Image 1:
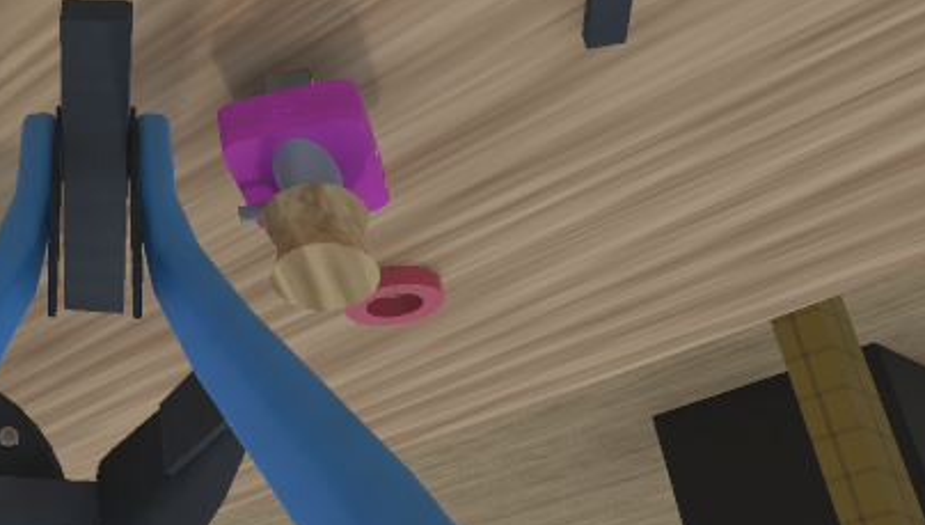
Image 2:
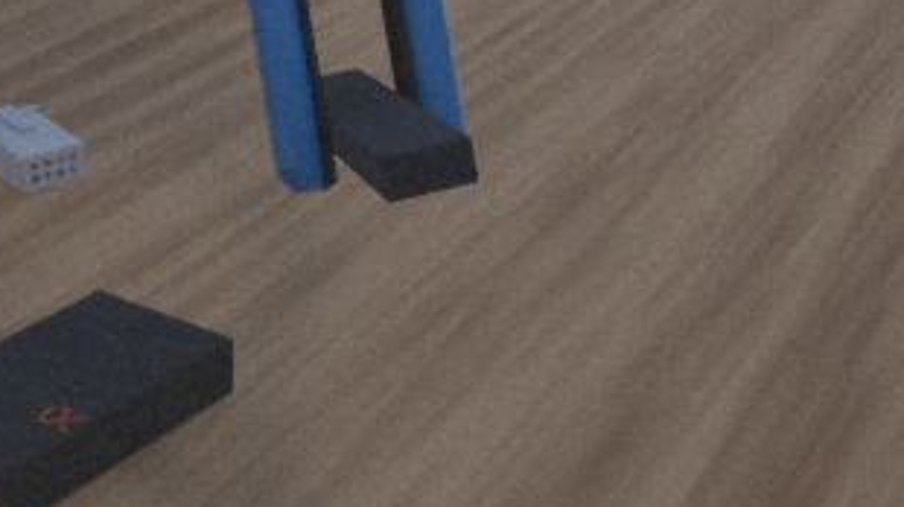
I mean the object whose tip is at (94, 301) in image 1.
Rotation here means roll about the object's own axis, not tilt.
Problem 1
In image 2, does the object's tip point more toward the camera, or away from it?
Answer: Toward
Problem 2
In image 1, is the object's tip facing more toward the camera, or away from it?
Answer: Away
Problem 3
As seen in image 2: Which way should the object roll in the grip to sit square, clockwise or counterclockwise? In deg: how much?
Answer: Clockwise, 4°
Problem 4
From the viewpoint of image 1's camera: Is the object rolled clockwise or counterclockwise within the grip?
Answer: Clockwise
